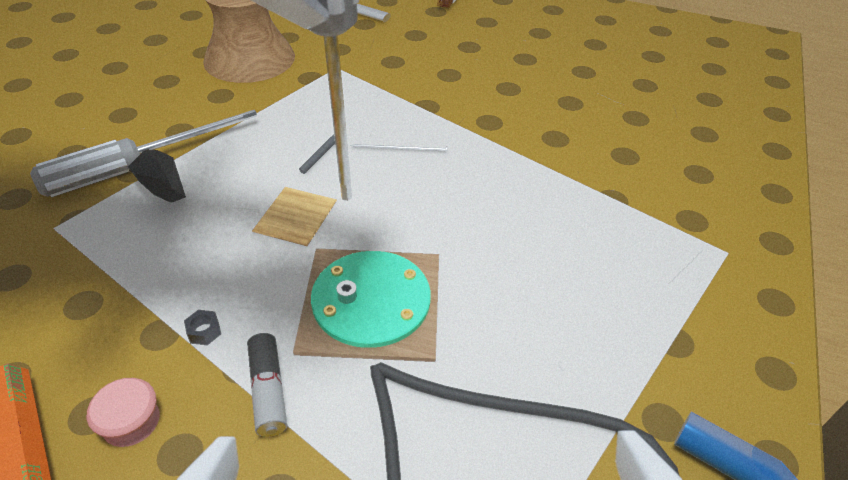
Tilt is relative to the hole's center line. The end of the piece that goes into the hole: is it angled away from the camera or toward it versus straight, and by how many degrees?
Away from the camera, 3°
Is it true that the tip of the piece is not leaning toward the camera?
Yes
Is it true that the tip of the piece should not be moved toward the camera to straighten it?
No
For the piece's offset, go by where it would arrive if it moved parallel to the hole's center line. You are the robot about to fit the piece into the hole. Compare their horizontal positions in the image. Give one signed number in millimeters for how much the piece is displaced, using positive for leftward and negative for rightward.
-4.1 mm
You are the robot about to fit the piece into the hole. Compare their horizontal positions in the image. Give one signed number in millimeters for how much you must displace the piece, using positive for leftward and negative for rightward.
+4.1 mm
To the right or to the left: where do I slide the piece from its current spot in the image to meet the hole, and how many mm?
To the left, 4.1 mm
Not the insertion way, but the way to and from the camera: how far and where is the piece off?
6.4 mm too close to the camera
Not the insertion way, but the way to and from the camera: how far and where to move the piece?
6.4 mm farther from the camera
